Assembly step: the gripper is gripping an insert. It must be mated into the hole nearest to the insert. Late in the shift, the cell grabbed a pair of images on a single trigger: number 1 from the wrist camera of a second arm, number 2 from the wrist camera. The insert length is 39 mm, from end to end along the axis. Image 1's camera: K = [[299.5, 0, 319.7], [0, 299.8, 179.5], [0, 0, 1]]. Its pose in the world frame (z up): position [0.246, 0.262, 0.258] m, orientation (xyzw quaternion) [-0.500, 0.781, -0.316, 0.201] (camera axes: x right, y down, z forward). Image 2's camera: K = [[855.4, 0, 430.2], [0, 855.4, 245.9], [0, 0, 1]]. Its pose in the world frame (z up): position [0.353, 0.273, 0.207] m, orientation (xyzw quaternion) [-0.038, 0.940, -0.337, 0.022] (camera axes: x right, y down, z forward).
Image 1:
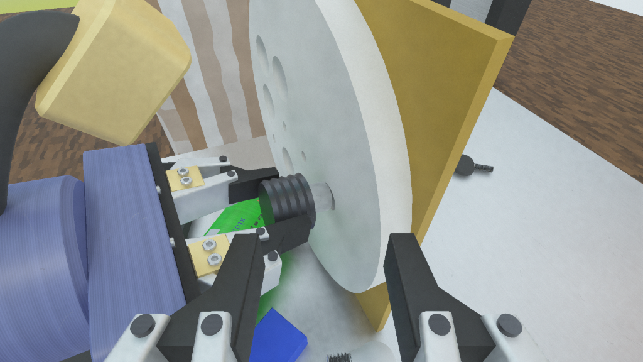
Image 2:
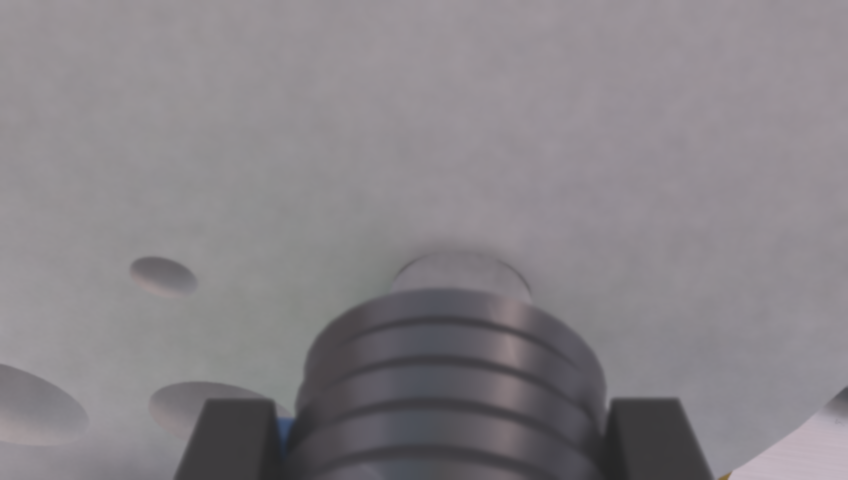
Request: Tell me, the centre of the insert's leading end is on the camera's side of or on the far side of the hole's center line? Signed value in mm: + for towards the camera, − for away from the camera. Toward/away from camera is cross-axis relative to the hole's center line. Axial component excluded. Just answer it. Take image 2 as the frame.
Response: 1.8
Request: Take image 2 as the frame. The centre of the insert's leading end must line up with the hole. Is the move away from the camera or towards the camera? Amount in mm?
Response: Away, 1.8 mm
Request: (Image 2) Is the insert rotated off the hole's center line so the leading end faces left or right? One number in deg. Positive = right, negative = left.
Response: 0
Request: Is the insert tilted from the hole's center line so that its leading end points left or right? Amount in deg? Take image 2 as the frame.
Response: 0°
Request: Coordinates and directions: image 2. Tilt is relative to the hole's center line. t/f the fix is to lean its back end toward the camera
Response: false
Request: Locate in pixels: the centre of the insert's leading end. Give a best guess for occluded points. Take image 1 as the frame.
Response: (325, 195)
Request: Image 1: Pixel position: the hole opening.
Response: (328, 196)
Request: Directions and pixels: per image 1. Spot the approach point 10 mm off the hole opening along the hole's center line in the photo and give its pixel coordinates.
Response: (314, 201)
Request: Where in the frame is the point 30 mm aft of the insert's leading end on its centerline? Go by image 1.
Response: (280, 206)
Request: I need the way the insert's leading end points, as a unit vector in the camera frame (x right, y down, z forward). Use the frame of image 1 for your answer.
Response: [0.90, -0.20, 0.39]
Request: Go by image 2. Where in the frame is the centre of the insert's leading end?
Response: (460, 300)
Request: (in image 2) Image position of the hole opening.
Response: (460, 295)
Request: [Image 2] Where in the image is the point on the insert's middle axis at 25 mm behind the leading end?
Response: (447, 465)
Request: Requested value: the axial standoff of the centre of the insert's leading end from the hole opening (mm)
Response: 2.1 mm
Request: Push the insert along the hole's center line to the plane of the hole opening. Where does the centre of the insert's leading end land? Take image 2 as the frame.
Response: (461, 287)
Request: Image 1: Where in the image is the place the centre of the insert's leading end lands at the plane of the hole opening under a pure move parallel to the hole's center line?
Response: (328, 194)
